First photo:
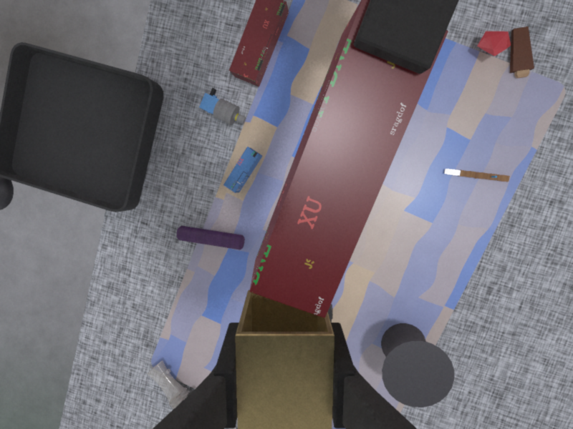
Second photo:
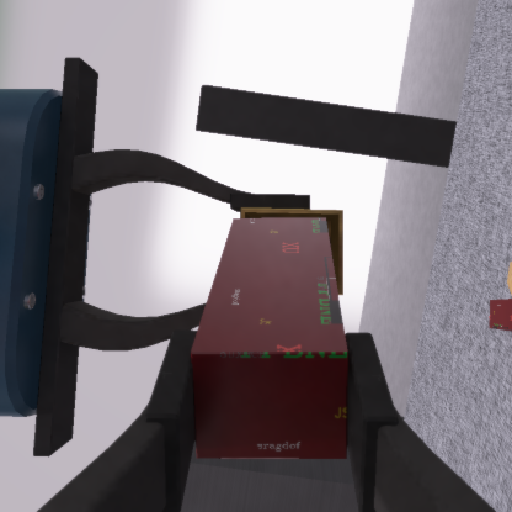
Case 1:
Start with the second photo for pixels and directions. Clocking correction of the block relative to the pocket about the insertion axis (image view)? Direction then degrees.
CW 1.7 deg
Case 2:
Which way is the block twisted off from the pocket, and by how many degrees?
Counterclockwise, 1.7°
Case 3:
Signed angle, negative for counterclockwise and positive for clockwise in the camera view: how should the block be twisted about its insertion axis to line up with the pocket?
1.7°
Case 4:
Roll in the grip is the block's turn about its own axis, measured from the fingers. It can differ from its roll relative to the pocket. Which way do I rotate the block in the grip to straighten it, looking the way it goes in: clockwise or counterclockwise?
clockwise
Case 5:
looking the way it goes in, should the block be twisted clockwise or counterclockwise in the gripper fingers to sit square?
clockwise
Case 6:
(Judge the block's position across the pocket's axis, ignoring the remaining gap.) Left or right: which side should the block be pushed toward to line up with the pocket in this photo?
right
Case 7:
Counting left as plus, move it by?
-3 mm
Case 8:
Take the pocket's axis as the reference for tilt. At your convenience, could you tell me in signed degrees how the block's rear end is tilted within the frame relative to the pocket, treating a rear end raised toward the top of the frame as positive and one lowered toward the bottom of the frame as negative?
-21.0°
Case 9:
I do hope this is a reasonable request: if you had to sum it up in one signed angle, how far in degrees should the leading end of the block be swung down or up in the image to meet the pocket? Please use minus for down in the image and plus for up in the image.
-21.0°
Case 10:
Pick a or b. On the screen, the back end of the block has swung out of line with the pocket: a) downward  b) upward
a
